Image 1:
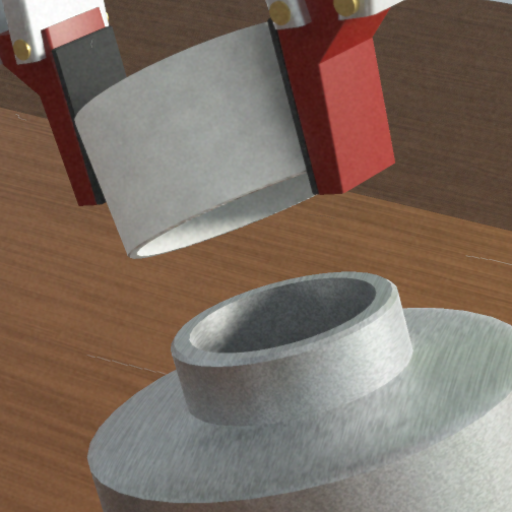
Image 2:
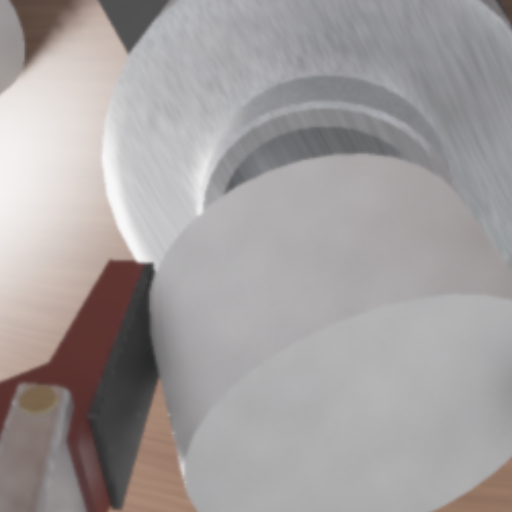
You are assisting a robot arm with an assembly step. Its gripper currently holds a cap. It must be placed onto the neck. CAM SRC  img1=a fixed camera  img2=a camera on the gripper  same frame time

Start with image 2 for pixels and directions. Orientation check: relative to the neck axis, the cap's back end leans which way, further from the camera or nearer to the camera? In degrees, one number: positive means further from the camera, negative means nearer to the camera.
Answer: +9

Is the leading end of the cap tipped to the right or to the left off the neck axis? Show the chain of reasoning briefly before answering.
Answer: Leading end at (318, 294)
20 mm back along its center line: (359, 387)
If it were straight, that would be at (313, 375)
The difference has a component of 47.1 px to the right
At about 7.11 px/mm, that's 47.1 / 7.11 = 6.6 mm
Its back end leans asin(6.6 / 20) = 19° that way, so its leading end points to the left
Answer: Left

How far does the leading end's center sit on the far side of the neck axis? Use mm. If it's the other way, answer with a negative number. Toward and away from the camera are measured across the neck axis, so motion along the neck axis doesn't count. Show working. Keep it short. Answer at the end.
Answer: Image 2: leading end at (318, 294), neck at (327, 224)
Image 1: leading end at (253, 208), neck at (282, 314)
Let g be the gap along the axis, d the offset away from image 2's camera, and s the offset to the right in image 2
s ≈ -1.0 mm
In image 2 it looks 11.2 mm out along the axis: 0.51 g + 0.86 d + 0.01 s = 11.2
In image 1 it looks 22.3 mm out along the axis: 0.95 g + 0.21 d + 0.22 s = 22.3
Solving: g = 24.0 mm, d = -1.2 mm
Answer: -1.2

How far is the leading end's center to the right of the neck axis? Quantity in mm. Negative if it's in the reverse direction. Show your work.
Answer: Leading end at (318, 294), neck at (327, 224)
Gap along the axis ≈ 23.8 mm
Pushed straight on, it lands at (322, 219)
Its miss has a component of 5.6 px to the left
Scale that way ≈ 5.43 px/mm
Offset = 5.6 / 5.43 = 1.0 mm
Answer: -1.0
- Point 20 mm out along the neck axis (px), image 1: (257, 224)
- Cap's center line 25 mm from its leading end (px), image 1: (207, 95)
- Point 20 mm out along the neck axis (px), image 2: (324, 286)
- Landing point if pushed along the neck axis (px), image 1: (282, 316)

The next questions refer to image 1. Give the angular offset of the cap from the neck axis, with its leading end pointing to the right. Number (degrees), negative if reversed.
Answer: +7

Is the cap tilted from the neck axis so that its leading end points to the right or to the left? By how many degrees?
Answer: Right, 7°
